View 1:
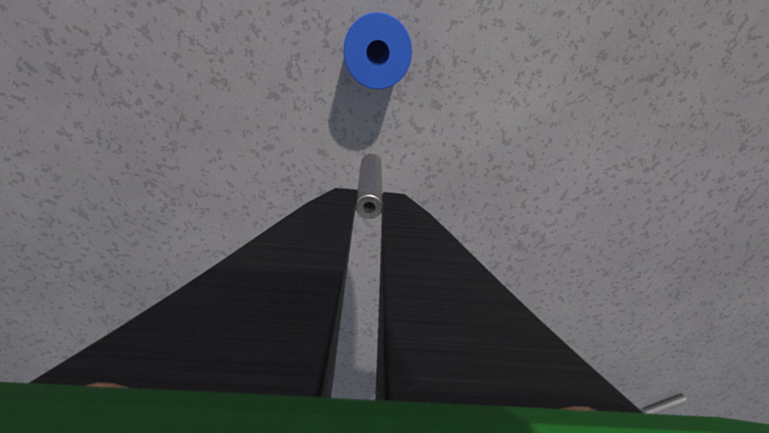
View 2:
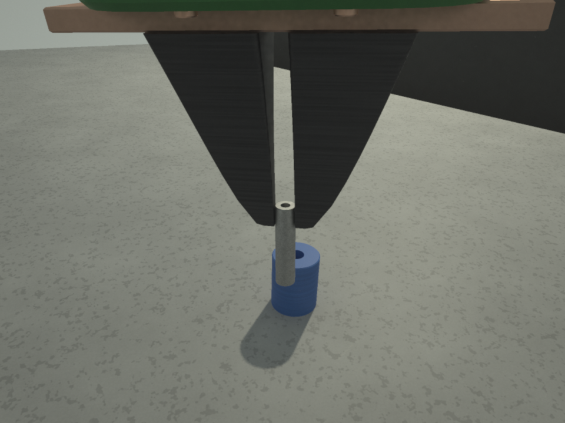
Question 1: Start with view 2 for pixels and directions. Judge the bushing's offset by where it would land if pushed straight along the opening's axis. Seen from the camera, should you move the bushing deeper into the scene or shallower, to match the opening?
Deeper

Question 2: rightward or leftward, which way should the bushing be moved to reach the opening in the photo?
rightward

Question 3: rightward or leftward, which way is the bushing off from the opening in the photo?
leftward

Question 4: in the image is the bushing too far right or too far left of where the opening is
too far left

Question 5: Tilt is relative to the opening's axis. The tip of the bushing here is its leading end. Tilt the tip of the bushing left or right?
Left
